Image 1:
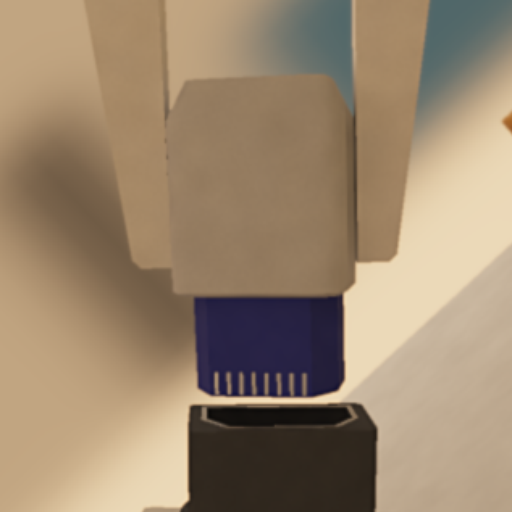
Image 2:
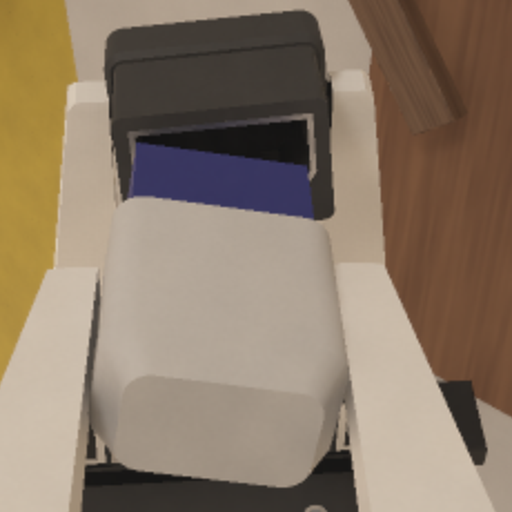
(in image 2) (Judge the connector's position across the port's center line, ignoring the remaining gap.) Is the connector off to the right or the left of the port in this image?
The left
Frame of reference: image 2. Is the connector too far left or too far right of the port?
left
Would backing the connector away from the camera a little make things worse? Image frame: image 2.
Yes
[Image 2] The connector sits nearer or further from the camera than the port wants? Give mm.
Further, 0.9 mm.
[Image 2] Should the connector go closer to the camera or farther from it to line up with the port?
Closer
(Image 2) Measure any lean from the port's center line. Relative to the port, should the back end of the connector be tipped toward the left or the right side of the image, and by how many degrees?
Toward the right side, 2 degrees
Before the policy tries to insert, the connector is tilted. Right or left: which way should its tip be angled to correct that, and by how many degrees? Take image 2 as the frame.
Left, 2 degrees
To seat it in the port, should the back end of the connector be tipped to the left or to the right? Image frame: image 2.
right
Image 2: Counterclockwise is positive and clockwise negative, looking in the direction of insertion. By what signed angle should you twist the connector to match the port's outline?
+15°
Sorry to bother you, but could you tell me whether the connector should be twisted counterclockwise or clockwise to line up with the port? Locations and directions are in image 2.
Counterclockwise
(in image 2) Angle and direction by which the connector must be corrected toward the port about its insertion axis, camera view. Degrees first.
15° counterclockwise
